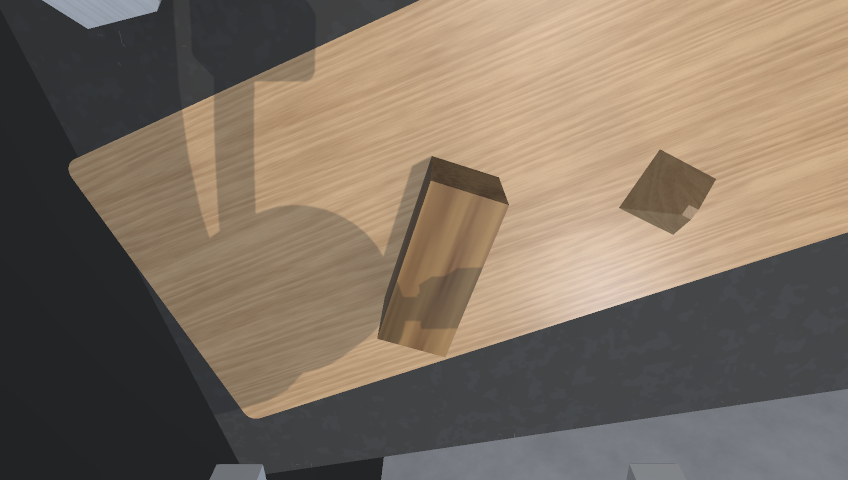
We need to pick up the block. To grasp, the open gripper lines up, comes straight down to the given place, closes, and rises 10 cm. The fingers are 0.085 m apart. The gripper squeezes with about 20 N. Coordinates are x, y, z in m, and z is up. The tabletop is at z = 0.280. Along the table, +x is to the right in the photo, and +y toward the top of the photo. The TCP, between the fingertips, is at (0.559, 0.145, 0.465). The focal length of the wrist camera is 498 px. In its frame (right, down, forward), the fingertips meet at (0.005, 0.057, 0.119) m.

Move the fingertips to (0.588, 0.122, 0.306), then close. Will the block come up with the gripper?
No

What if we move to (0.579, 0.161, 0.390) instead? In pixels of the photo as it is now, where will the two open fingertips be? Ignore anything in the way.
(378, 273) and (614, 270)
